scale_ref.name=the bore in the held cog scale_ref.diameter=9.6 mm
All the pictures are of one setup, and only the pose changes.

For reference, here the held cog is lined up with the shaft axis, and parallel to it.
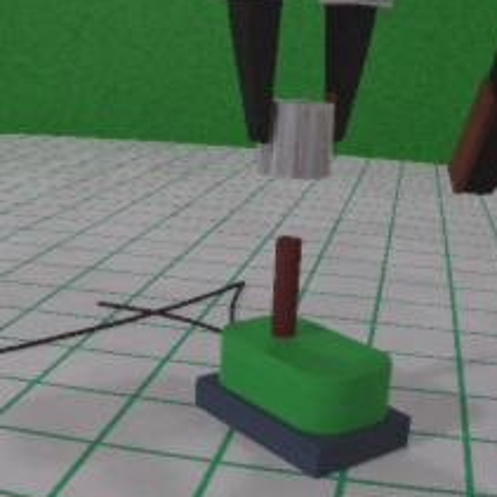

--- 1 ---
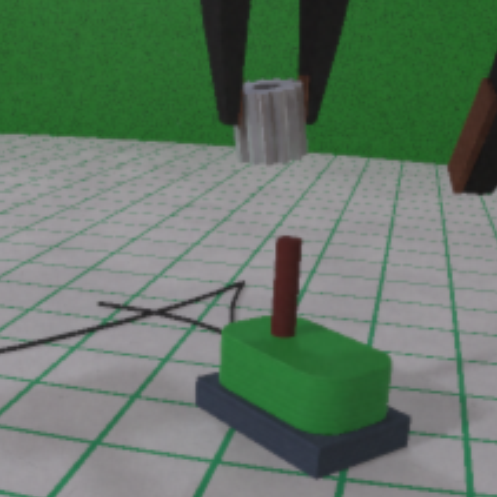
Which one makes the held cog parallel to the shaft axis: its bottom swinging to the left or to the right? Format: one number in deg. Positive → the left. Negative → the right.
7.6
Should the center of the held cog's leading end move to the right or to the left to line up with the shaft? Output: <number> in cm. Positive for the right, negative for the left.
0.73
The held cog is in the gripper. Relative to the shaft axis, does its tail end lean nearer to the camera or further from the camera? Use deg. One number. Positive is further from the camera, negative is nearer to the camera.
-9.2
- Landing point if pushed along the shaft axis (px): [268, 231]
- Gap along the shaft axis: 2.63 cm

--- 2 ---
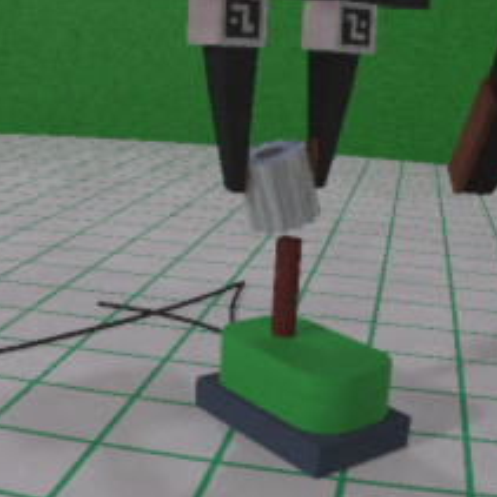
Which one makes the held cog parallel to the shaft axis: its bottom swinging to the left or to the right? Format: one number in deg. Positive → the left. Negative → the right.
16.0
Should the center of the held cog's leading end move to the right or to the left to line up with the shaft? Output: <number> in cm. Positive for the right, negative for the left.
0.16
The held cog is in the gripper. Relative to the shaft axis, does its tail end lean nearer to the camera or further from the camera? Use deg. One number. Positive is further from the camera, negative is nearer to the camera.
-12.0
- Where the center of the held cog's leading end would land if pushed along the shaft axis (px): [284, 237]
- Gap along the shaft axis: 0.61 cm

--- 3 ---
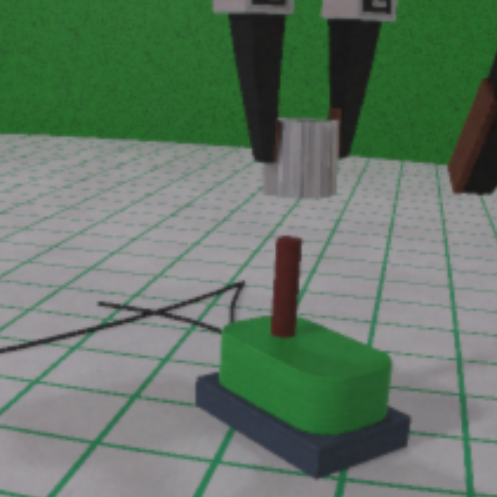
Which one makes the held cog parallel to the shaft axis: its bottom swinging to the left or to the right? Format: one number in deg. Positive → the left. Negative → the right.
2.0
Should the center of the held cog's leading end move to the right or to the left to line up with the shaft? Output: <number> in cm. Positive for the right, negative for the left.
-0.24
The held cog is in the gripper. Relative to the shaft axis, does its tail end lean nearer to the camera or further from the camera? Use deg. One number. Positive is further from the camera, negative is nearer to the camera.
1.3
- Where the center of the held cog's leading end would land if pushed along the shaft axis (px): [296, 241]
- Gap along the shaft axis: 1.60 cm

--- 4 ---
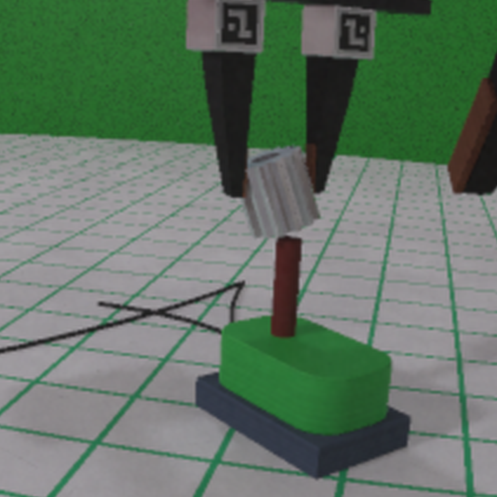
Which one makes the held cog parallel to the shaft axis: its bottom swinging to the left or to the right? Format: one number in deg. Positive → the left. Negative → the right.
19.5
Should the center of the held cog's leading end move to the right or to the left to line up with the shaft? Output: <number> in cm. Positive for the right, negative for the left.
0.14
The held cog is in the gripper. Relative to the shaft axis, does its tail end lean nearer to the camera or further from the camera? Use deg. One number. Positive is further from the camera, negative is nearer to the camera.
-4.9
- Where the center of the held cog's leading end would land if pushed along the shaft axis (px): [285, 237]
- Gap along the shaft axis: 0.42 cm

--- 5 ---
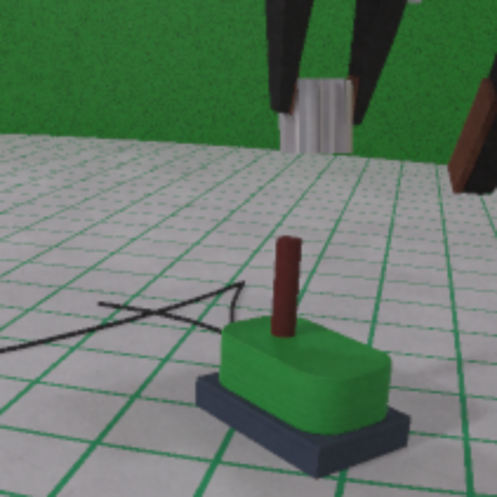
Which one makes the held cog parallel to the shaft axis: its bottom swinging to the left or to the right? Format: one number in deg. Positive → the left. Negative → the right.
4.0
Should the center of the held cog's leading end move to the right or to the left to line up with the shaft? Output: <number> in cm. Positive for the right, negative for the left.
-0.70
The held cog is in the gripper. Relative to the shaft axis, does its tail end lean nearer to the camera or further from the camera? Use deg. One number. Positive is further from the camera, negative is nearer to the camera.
5.1
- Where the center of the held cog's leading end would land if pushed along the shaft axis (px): [310, 237]
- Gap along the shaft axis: 2.86 cm

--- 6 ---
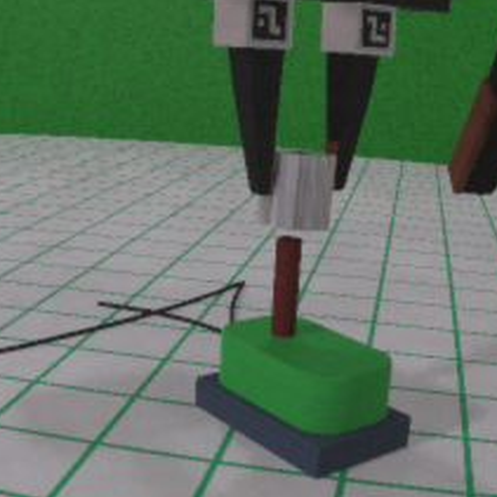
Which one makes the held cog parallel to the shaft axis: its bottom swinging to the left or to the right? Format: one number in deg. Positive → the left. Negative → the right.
-2.0
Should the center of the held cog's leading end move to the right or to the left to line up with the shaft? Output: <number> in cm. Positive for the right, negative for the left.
-0.08
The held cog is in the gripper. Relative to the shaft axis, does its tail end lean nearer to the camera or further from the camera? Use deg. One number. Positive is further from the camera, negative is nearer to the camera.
1.6
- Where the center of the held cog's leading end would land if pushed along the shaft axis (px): [291, 240]
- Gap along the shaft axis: 0.53 cm

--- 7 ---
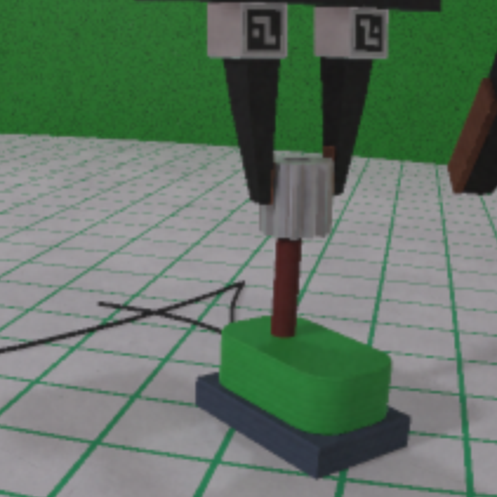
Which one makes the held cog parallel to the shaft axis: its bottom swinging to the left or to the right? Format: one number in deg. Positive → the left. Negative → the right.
2.1
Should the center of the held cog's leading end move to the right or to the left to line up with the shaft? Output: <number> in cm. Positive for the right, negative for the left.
-0.18
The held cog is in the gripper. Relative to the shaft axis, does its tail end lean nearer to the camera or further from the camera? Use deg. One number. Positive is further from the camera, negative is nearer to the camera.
-1.0
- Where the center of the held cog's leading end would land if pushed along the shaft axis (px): [294, 239]
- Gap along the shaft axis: 0.30 cm
